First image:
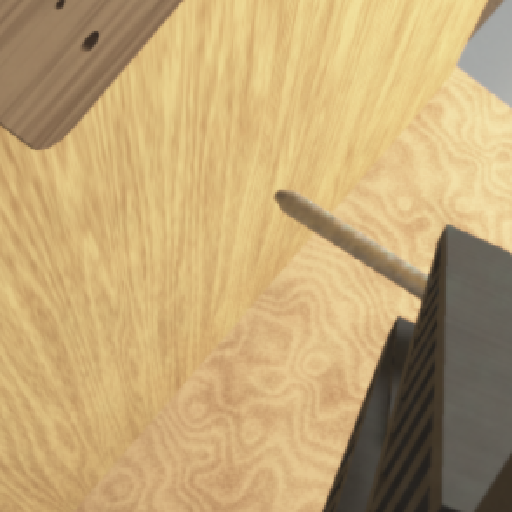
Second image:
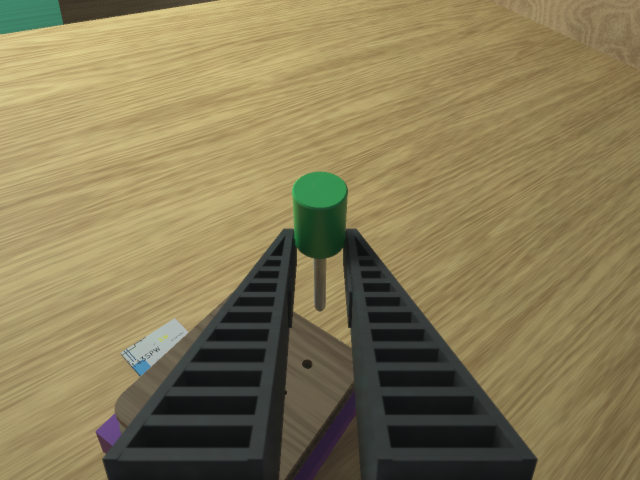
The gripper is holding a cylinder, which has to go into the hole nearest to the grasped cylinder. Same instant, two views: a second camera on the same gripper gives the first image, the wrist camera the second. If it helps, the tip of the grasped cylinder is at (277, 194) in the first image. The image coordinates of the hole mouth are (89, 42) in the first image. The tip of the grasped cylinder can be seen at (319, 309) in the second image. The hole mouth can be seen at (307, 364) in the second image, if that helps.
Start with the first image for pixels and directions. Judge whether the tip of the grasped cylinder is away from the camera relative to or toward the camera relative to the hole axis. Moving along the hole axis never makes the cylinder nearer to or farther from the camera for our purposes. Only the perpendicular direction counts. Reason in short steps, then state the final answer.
The first image: tip at (277, 194), hole at (89, 42)
The second image: tip at (319, 309), hole at (307, 364)
Let g be the gap along the axis, d the offset away from the first image's camera, and s the offset downward in the first image
s ≈ 1.0 mm
In the first image it looks 37.9 mm out along the axis: 0.92 g + 0.4 d = 37.9
In the second image it looks 20.2 mm out along the axis: 0.53 g + 0.81 d - 0.25 s = 20.2
Solving: g = 42.2 mm, d = -2.4 mm
Answer: Toward
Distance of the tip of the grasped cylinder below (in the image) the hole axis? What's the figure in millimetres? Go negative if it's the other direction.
1.0
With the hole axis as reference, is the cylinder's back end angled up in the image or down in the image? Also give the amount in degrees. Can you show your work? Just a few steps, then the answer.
Tip at (277, 194)
20 mm back along its center line: (373, 255)
If it were straight, that would be at (369, 265)
The difference has a component of 10.4 px up in the image
At about 5.86 px/mm, that's 10.4 / 5.86 = 1.8 mm
Its back end leans asin(1.8 / 20) = 5° that way, so its tip points down in the image
Answer: Up, 5°
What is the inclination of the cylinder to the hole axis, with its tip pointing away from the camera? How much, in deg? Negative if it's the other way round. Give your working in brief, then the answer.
If it were straight, the cylinder would be seen about 79° from end-on
It's seen about 72° from end-on
Its back end leans 79 - 72 = 7° toward the camera, so its tip points away from the camera
Answer: 7
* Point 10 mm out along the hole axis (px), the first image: (135, 77)
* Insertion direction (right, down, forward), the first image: [-0.79, -0.61, 0.00]
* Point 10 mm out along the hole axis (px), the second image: (310, 351)
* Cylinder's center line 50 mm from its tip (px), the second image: (319, 216)
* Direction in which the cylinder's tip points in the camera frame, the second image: [0.00, 0.66, 0.75]
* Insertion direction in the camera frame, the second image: [-0.14, 0.71, 0.70]
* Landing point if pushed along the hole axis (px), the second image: (306, 370)
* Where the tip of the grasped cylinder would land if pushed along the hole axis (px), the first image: (80, 42)
